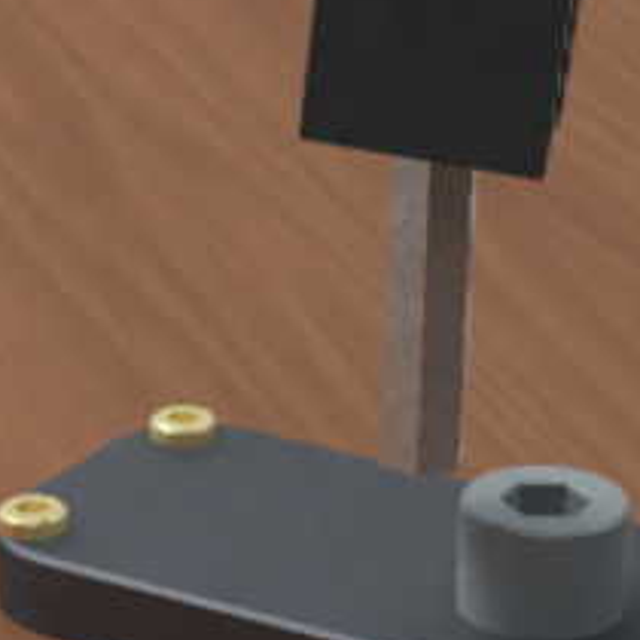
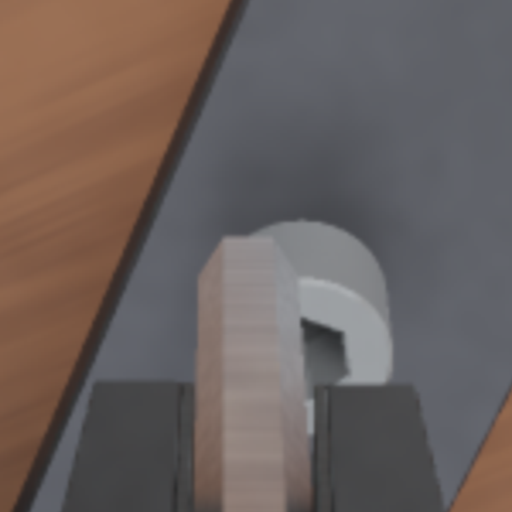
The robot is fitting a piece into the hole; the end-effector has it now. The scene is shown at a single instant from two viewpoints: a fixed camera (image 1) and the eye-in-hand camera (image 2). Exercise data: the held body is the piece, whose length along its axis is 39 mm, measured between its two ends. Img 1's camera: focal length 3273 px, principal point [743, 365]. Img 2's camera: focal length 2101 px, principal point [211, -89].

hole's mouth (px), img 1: [546, 498]
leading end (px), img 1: [421, 463]
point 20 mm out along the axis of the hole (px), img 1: [556, 293]
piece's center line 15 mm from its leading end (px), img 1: [428, 306]
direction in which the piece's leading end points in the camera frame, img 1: [-0.07, 0.93, 0.35]
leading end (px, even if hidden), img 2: [248, 272]
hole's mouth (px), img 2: [302, 360]
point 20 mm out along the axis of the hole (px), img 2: [307, 499]
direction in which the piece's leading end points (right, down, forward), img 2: [0.01, -0.34, 0.94]
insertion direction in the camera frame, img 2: [0.02, -0.33, 0.94]
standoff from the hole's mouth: 0.0045 m
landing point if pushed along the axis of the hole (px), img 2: [248, 246]
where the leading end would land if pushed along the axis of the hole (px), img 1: [420, 509]

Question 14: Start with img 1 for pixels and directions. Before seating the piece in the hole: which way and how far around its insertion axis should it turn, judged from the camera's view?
clockwise 21°

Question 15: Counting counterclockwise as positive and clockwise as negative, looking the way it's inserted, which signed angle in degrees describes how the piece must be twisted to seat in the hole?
-21°

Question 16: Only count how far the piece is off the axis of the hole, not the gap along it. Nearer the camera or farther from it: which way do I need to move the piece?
Farther from it.
